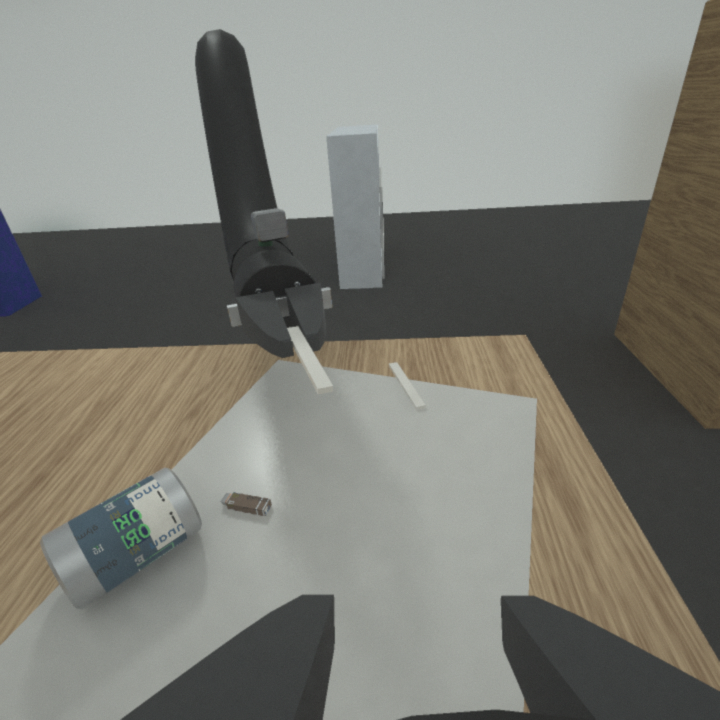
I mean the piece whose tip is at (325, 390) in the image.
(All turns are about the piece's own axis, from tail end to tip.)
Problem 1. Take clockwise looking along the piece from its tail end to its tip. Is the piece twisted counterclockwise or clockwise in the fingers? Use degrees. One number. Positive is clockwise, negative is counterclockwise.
-5
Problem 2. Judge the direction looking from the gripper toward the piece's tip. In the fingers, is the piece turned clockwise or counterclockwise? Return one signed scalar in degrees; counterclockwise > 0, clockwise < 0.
5
